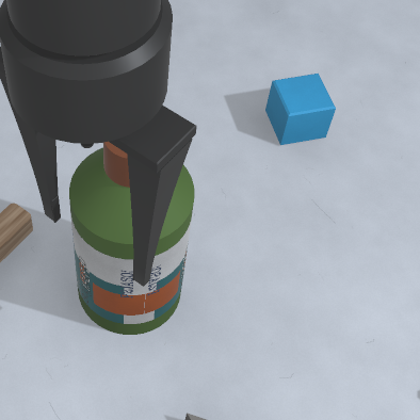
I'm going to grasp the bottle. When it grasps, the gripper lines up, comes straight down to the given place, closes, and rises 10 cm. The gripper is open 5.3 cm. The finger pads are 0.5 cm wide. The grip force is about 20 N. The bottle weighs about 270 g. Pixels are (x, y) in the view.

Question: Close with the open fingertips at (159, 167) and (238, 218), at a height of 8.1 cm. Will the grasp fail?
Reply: Yes.
